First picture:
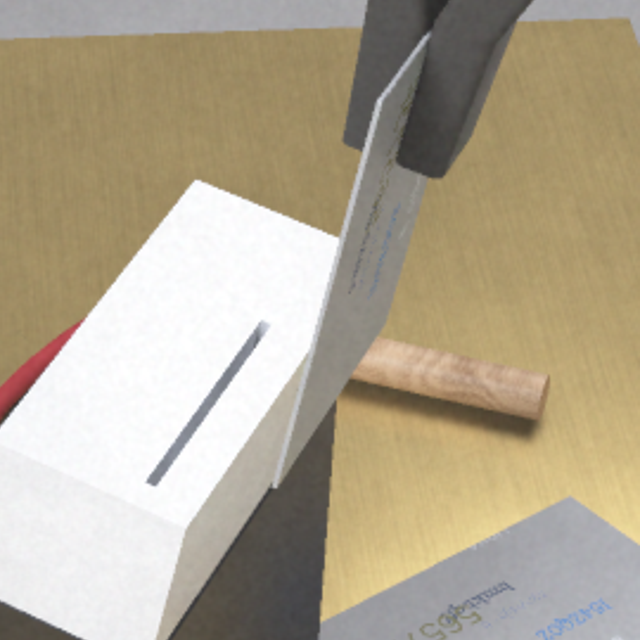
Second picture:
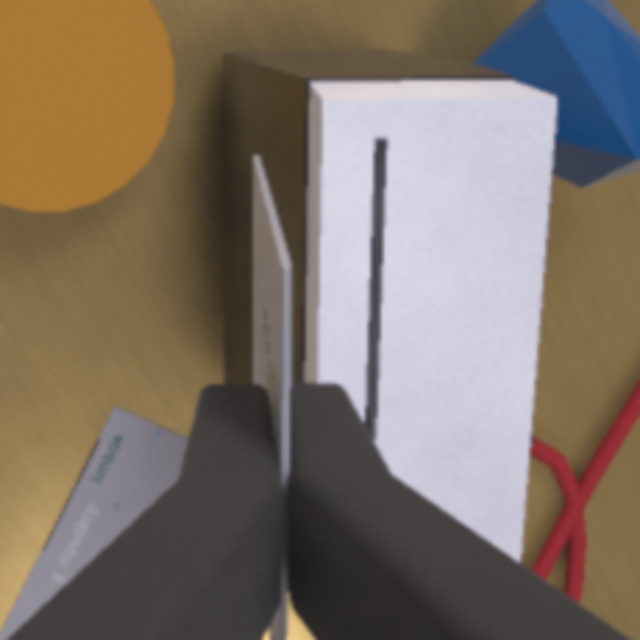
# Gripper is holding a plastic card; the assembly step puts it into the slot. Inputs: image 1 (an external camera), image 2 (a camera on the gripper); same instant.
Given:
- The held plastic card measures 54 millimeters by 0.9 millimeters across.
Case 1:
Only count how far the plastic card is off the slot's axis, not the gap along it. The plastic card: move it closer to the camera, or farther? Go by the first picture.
Farther
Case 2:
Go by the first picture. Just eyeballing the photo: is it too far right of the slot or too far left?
It's too far right.
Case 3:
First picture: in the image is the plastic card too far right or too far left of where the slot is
too far right
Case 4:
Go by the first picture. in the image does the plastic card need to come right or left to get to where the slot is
left
